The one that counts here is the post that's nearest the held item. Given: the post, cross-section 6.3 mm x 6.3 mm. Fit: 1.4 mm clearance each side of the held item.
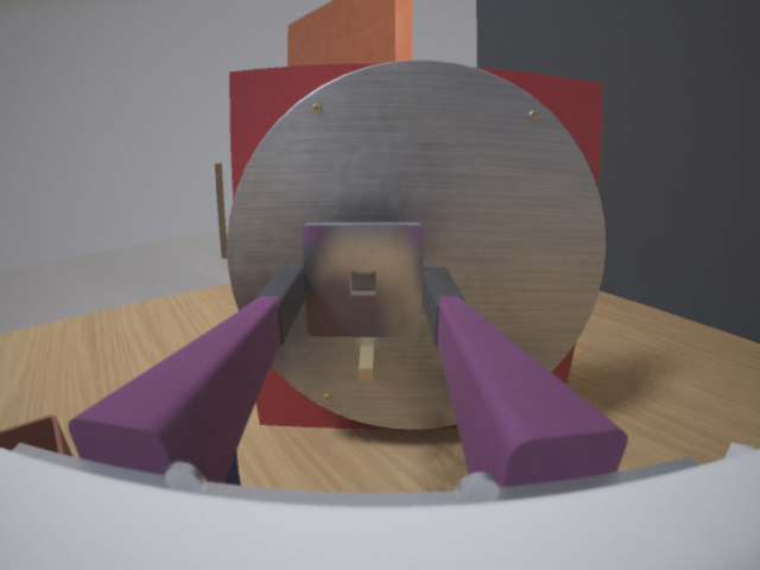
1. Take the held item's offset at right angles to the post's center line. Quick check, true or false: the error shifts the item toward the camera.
False
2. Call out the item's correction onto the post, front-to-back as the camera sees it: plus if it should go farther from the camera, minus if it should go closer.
-1 mm
